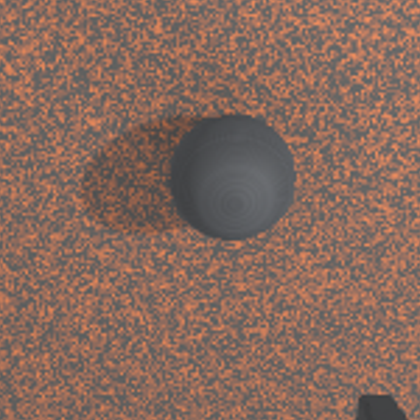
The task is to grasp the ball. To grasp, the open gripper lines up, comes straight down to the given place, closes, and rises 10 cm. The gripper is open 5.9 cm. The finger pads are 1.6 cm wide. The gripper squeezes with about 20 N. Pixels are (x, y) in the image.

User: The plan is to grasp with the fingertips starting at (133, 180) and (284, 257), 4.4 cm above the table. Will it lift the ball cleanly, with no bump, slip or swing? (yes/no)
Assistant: no
